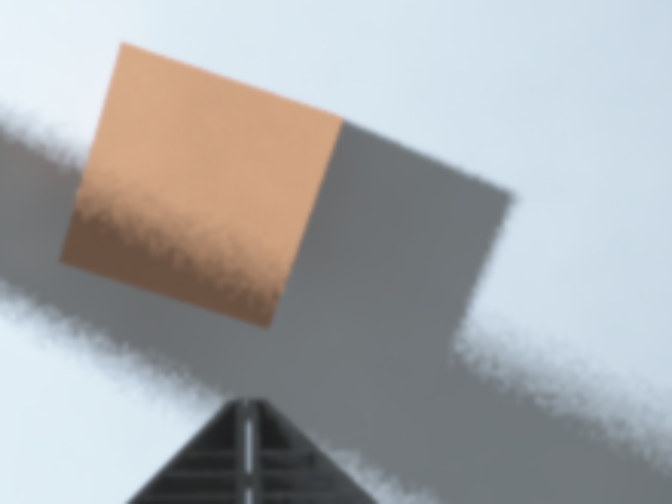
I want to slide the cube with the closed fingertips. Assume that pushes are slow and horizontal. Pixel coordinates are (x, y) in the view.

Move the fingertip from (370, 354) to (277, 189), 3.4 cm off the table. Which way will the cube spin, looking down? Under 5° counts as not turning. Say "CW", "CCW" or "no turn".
CCW
